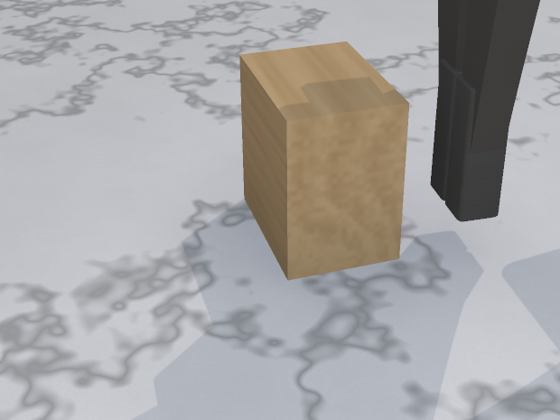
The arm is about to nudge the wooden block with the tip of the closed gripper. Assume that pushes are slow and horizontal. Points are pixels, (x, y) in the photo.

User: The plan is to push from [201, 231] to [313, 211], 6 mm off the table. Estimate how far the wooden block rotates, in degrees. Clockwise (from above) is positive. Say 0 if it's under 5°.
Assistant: 0
